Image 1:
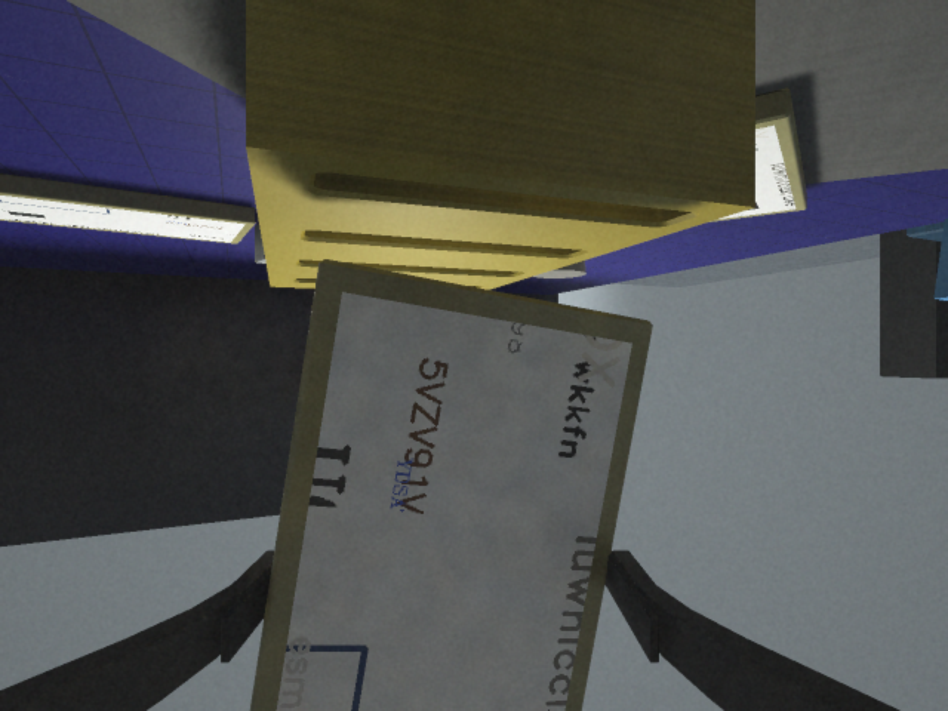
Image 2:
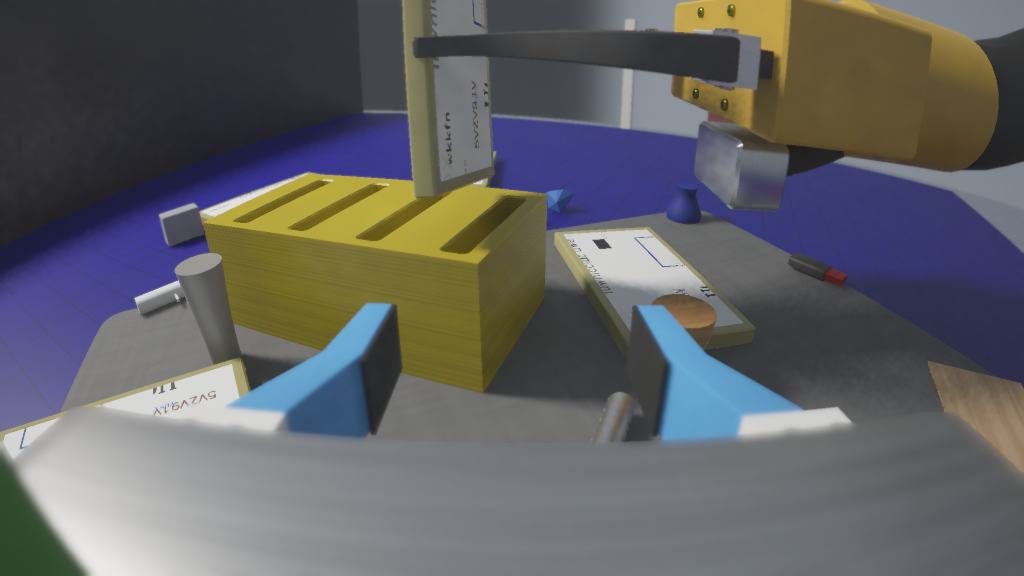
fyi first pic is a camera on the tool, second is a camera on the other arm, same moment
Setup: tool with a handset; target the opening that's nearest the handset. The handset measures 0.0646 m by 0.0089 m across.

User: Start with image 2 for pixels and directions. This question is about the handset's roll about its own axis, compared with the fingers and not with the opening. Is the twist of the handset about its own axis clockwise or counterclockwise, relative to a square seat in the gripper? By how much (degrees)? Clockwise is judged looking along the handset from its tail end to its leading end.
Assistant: Clockwise, 15°

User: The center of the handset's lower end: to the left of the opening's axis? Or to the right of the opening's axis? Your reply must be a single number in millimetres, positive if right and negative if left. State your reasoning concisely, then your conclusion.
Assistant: Leading end at (459, 185), opening at (489, 220)
Gap along the axis ≈ 13.4 mm
Pushed straight in, it lands at (461, 217)
Its miss has a component of 28.0 px left
Scale that way ≈ 2.49 px/mm
Offset = 28.0 / 2.49 = 11.2 mm
Final answer: -11.2

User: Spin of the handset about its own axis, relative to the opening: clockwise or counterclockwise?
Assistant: Counterclockwise

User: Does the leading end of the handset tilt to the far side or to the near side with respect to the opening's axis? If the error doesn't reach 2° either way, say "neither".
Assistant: Near side

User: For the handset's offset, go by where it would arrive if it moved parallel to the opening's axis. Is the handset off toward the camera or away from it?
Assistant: away
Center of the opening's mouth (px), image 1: (519, 204)
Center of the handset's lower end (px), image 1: (495, 292)
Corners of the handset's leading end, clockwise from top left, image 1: (324, 258), (650, 320), (630, 319), (325, 261)
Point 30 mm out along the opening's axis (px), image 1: (519, 384)
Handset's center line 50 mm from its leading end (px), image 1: (451, 548)
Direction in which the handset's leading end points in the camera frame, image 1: [0.17, -0.98, -0.05]
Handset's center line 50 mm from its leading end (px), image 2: (452, 60)
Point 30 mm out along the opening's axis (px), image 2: (487, 146)
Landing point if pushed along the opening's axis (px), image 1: (495, 221)
